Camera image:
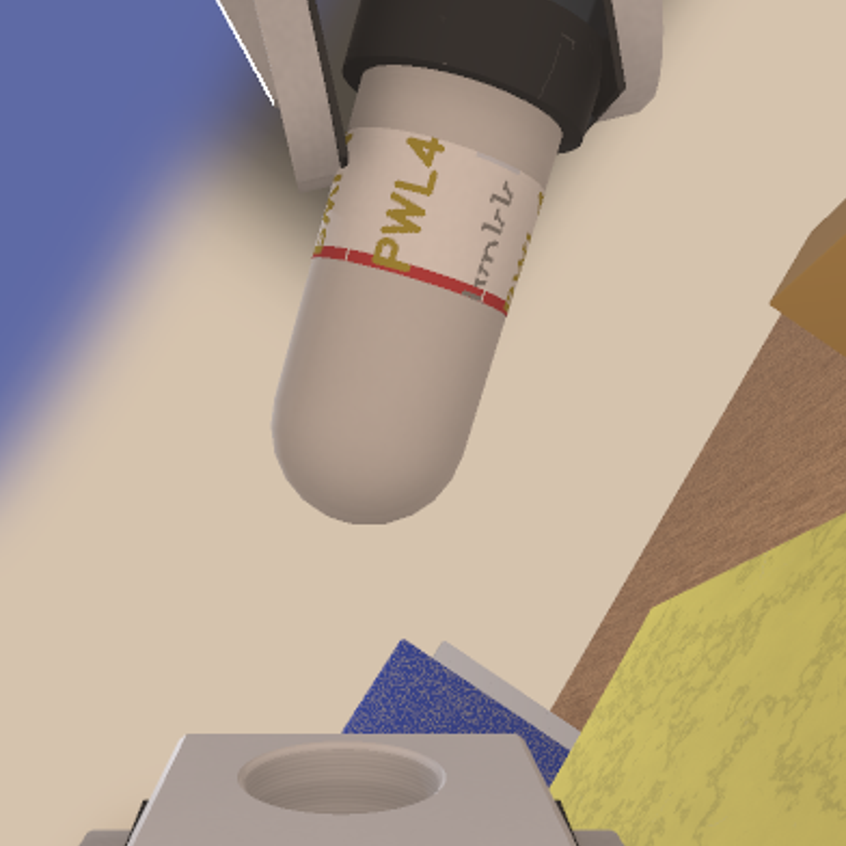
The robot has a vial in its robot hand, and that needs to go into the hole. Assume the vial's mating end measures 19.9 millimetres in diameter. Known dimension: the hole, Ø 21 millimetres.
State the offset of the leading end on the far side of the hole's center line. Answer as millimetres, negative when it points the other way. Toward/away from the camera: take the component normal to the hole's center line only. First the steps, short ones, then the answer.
Leading end at (342, 519), hole at (341, 774)
Gap along the axis ≈ 27.6 mm
Pushed straight in, it lands at (342, 774)
Its miss has a component of 0.0 px closer to the camera
Scale that way ≈ 3.23 px/mm
Offset = 0.0 / 3.23 = 0.0 mm
Final answer: 0.0

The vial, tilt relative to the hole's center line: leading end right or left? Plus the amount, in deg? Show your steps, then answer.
Leading end at (342, 519)
30 mm back along its center line: (428, 224)
If it were straight, that would be at (341, 211)
The difference has a component of 86.3 px right
At about 10.27 px/mm, that's 86.3 / 10.27 = 8.4 mm
Its back end leans asin(8.4 / 30) = 16° that way, so its leading end points left
Final answer: 16 deg left
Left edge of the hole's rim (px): (244, 774)
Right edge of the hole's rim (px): (438, 773)
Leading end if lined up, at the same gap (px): (341, 519)
